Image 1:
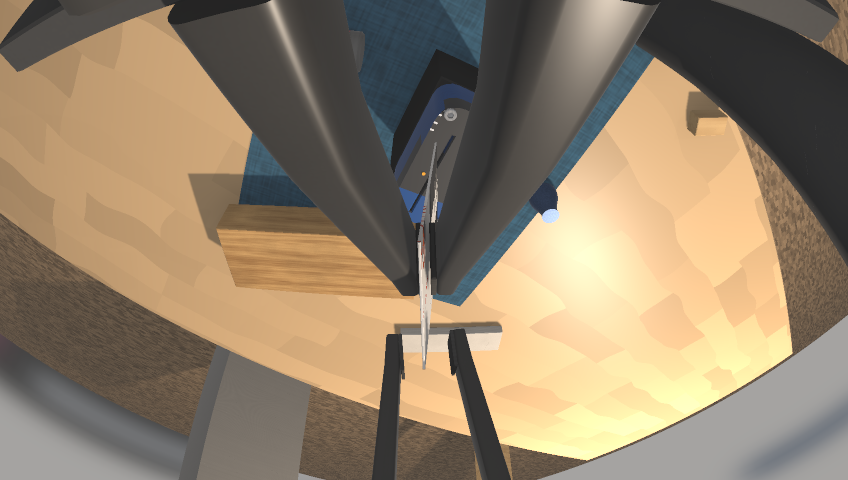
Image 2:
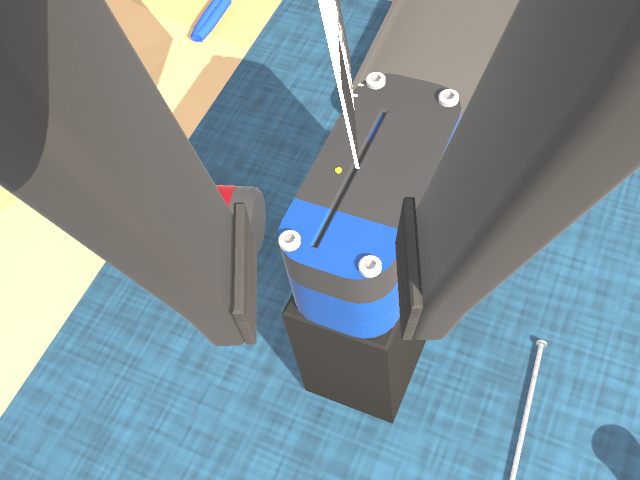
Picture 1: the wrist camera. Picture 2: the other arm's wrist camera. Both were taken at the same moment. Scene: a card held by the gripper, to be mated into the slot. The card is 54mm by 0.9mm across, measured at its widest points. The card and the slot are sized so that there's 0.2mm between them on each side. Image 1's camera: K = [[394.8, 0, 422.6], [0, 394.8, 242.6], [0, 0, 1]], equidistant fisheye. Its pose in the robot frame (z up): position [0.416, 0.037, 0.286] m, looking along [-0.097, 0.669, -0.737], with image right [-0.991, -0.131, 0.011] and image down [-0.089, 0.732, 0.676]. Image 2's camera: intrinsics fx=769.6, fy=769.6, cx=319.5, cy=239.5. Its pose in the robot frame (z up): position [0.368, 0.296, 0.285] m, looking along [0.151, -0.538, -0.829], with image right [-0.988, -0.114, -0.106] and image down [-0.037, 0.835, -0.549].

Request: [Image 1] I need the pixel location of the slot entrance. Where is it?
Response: [430, 176]
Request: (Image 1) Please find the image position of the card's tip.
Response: [436, 194]
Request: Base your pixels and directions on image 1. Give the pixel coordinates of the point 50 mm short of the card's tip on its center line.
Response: [429, 251]
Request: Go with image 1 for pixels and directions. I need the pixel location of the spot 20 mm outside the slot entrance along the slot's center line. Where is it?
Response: [431, 197]
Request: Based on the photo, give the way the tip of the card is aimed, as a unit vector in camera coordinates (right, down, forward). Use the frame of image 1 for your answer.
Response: [0.08, -0.54, 0.84]
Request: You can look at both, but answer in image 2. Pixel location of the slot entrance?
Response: [351, 174]
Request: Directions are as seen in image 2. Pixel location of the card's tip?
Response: [352, 105]
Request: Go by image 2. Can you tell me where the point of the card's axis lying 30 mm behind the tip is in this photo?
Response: [332, 9]
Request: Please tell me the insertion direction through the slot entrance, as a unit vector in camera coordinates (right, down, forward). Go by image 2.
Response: [0.11, 0.55, 0.83]
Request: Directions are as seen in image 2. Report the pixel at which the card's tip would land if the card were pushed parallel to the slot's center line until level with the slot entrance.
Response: [358, 160]
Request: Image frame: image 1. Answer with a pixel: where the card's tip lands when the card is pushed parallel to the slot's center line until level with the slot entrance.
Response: [434, 168]
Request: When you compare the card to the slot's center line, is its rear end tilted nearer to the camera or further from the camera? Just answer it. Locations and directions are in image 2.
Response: Further
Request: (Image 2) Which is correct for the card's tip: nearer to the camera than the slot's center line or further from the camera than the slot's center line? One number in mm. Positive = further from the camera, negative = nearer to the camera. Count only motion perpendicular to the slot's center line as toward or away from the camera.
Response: 4.9
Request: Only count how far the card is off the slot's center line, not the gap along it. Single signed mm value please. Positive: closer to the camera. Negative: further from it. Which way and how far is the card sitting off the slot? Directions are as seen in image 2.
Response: -4.9
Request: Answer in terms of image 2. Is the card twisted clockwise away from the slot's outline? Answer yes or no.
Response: No
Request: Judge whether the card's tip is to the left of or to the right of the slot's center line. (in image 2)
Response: Right
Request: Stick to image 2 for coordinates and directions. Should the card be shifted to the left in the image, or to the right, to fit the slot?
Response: It should be shifted to the left.
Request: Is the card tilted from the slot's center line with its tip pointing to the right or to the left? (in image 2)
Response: Right
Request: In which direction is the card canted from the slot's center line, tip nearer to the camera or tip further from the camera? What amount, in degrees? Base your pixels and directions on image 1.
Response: Further, 10°
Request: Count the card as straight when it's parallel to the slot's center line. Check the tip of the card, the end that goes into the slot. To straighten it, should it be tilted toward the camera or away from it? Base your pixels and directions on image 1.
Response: Toward the camera
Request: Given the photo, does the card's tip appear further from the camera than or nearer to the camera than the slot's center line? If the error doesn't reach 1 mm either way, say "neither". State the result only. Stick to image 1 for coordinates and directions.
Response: Nearer
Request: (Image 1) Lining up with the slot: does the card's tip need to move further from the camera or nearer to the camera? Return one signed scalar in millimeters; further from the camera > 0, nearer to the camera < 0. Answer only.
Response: 4.8
